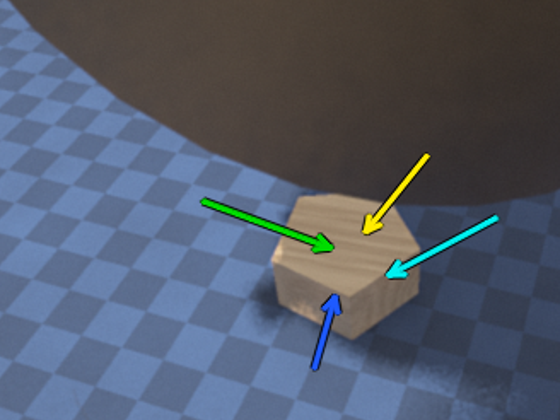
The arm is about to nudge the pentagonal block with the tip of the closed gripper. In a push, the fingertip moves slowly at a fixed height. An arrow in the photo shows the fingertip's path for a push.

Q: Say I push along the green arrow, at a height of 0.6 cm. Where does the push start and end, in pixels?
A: From (204, 201) to (329, 247)

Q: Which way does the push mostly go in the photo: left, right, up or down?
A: right

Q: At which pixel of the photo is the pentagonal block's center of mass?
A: (346, 259)

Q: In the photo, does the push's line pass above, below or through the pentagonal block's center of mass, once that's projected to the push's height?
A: Above it

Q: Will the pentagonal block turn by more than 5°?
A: Yes
